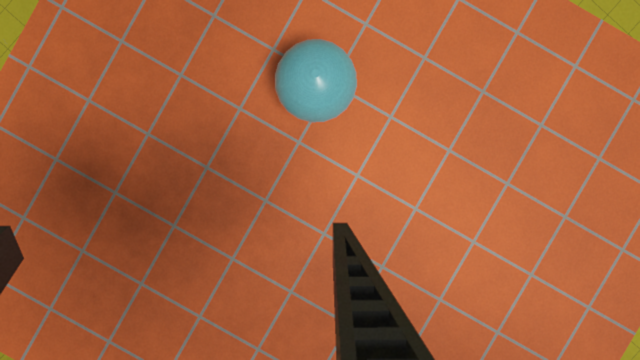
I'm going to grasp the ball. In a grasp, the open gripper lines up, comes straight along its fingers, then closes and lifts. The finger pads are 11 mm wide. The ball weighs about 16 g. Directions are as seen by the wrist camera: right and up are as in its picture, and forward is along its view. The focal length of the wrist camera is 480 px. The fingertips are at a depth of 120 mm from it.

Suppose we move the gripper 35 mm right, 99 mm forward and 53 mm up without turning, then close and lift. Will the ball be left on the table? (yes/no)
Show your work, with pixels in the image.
Open fingertips: (230, 97) and (402, 96)
Their height above the table: 19 mm
Way in: clear.
The fingers overlap it by 15 mm from their tips.
Width at the pads: 36 mm
Once gripped, the pads press on it about 15° from head-on.
Weight: about 16 g
Center of mass: (315, 81)
The pads can hold that.
Answer: no

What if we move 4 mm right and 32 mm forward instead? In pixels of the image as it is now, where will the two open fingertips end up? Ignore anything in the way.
(92, 229) and (340, 226)

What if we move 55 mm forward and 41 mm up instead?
(112, 111) and (328, 109)
